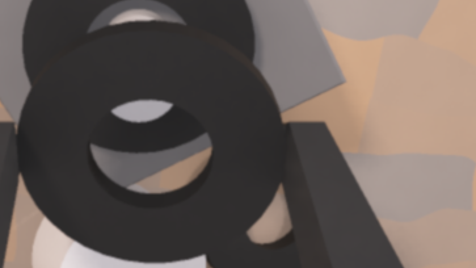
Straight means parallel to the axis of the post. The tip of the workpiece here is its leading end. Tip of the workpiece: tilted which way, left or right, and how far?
3.8° to the right
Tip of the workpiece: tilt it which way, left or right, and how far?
3.8° to the left
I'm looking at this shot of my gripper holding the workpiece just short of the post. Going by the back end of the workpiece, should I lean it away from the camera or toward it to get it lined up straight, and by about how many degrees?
Toward the camera, 2.3°
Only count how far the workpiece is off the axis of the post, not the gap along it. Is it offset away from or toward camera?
Away
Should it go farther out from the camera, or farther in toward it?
Farther in toward the camera, 9.0 mm.
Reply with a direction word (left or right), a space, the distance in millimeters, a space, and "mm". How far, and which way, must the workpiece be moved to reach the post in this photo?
left 1.9 mm
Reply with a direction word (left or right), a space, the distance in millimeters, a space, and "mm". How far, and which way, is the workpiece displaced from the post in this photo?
right 1.9 mm
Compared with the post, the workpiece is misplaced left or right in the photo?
Right
